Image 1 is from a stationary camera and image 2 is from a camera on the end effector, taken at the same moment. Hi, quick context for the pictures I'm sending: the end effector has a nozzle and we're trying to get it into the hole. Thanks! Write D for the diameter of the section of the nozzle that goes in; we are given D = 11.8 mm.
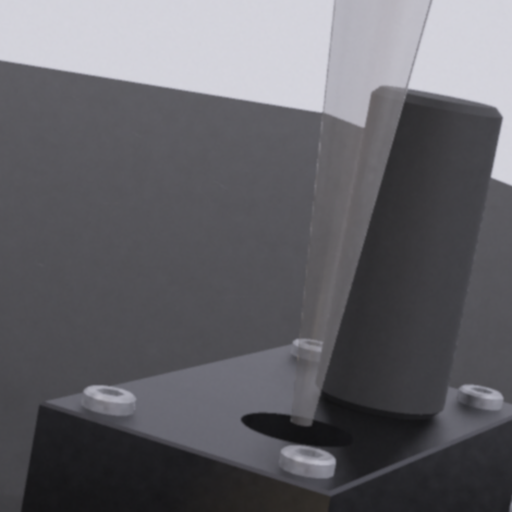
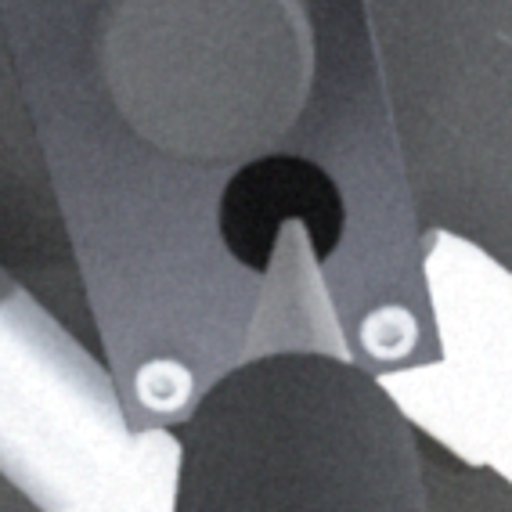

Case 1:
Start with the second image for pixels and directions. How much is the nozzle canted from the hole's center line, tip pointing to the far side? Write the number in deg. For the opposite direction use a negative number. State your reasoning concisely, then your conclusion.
Tip at (292, 229)
50 mm back along its center line: (297, 428)
If it were straight, that would be at (296, 428)
The difference has a component of 0.0 px to the far side
At about 12.36 px/mm, that's 0.0 / 12.36 = 0.0 mm
Its tail end leans asin(0.0 / 50) = 0° that way
Answer: 0
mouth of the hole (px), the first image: (297, 429)
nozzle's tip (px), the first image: (301, 422)
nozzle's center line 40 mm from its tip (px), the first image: (367, 77)
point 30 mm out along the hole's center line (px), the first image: (346, 174)
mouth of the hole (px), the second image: (281, 216)
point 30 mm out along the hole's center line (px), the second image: (281, 315)
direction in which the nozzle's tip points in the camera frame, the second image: [-0.03, -0.38, 0.92]
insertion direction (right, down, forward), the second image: [-0.03, -0.38, 0.92]
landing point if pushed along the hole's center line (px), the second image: (292, 226)
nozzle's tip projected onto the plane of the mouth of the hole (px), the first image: (299, 433)
